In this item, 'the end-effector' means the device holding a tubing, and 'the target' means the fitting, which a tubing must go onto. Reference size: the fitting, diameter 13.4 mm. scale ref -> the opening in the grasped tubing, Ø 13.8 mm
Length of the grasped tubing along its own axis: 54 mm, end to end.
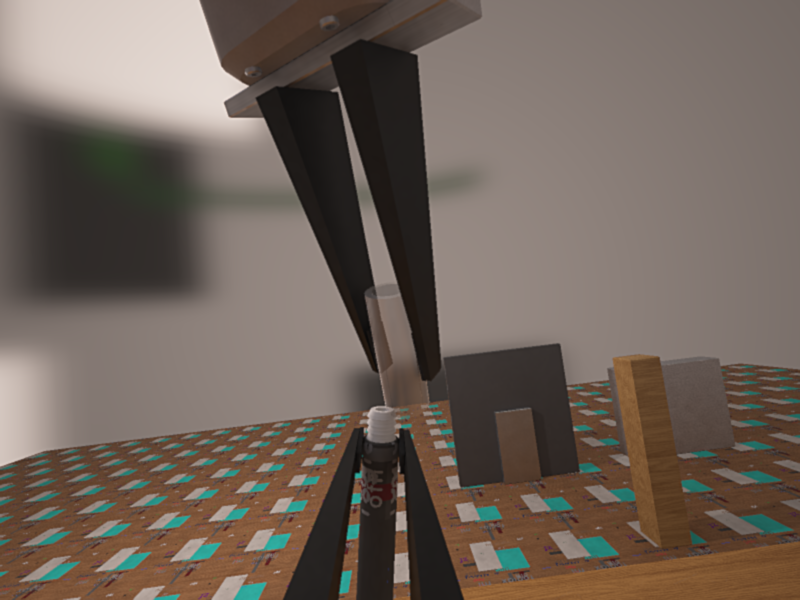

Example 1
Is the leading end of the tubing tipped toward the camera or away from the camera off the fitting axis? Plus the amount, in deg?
Away, 24°

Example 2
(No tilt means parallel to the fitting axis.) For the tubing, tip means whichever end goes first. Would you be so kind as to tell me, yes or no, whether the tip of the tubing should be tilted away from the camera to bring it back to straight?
No

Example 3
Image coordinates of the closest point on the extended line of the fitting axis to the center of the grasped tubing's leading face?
(382, 400)

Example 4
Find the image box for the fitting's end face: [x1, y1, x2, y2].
[371, 406, 393, 412]

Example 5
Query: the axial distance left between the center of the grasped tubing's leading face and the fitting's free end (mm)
4.2 mm

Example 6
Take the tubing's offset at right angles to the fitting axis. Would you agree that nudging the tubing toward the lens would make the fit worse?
Yes

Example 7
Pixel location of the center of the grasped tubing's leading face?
(407, 403)

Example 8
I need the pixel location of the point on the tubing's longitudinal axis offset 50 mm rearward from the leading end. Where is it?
(390, 298)

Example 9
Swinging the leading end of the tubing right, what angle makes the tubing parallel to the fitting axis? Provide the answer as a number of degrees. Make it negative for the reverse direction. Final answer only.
-10

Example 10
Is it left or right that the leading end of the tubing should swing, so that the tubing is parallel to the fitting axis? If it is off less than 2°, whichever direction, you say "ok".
Left

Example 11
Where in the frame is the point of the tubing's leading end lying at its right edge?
(429, 401)

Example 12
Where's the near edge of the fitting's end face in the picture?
(381, 412)

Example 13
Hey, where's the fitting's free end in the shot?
(382, 409)

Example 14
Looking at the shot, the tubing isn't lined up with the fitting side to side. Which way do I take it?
Left

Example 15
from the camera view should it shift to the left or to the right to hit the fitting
to the left

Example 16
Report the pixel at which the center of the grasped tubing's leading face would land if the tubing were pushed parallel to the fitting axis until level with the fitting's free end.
(407, 413)
